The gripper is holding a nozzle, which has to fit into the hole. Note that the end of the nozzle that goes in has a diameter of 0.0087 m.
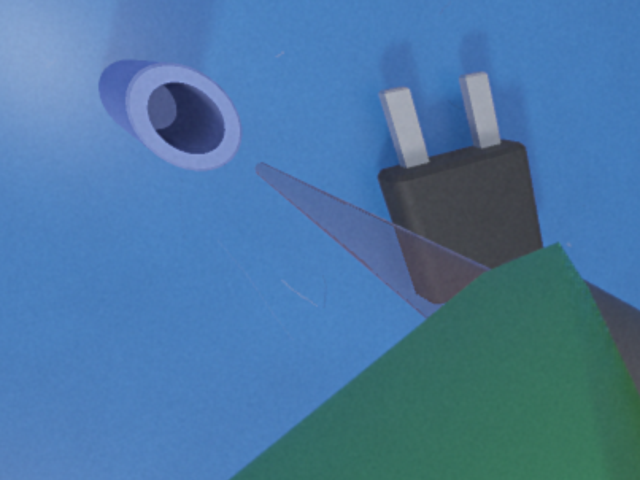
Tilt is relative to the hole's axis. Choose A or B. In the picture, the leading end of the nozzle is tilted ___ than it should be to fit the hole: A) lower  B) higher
B
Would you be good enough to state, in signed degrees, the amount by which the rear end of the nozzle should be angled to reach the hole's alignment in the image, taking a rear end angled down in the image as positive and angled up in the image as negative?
-11°
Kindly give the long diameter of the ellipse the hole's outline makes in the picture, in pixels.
86 px
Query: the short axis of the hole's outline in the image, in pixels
63 px
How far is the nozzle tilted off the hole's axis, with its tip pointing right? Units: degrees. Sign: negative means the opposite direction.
-9
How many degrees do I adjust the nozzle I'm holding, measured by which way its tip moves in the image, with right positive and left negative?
9°
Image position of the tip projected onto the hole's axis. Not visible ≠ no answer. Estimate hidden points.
(229, 136)
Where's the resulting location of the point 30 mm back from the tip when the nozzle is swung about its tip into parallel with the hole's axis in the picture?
(344, 210)
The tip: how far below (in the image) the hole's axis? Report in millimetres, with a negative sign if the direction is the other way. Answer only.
4
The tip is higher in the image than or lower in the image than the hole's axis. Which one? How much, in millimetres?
Lower, 4 mm
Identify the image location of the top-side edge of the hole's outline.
(173, 81)
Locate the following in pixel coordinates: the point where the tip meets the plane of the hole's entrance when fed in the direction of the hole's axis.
(215, 146)
